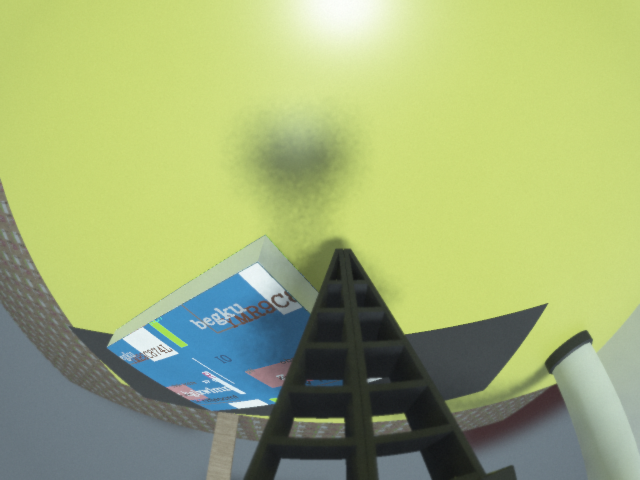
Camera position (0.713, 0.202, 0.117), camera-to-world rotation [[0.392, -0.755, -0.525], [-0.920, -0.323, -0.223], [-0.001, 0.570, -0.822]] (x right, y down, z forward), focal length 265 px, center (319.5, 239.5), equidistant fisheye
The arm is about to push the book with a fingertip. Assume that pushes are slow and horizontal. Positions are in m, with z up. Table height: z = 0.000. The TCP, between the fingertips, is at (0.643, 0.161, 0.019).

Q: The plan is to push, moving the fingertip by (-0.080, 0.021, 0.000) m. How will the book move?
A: It slides along with almost no turn.
